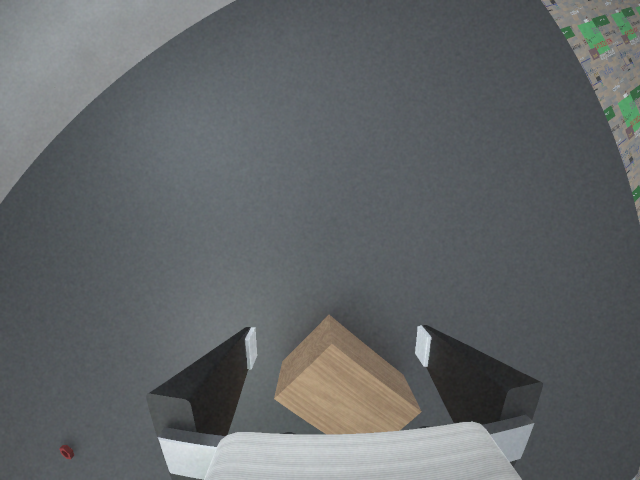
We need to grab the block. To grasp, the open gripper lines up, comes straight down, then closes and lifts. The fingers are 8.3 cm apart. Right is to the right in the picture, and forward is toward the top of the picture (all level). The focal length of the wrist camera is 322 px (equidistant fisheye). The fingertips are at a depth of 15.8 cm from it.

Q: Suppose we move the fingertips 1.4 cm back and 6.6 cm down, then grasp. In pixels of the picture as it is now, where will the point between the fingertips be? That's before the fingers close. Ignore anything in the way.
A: (332, 323)

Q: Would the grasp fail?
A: Yes.

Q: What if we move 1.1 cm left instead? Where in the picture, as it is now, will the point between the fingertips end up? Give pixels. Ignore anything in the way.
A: (315, 342)

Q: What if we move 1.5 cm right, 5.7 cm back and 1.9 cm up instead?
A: (365, 448)

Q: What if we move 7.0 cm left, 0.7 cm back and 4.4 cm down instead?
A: (226, 323)

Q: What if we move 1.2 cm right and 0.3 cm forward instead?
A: (361, 337)
